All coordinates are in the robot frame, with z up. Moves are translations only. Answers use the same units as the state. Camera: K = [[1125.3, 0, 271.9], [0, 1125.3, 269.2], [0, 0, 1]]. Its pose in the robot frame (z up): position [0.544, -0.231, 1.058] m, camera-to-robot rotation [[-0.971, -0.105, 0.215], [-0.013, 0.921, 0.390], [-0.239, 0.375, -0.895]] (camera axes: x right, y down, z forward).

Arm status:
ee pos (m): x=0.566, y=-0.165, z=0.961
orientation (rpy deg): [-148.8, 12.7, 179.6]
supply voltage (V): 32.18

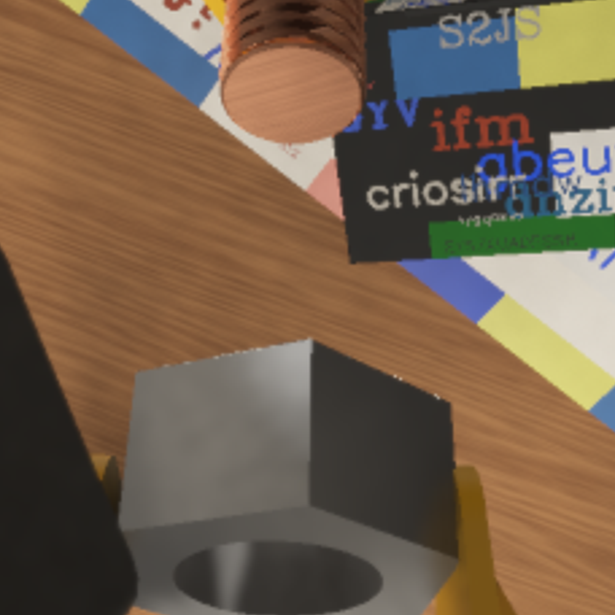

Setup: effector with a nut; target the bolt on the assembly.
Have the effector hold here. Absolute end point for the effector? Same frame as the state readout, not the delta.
x=0.566, y=-0.165, z=0.961

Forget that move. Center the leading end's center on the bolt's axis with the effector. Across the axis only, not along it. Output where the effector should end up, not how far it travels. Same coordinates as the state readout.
x=0.566, y=-0.165, z=0.961

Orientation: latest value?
[-148.8, 12.7, 179.6]
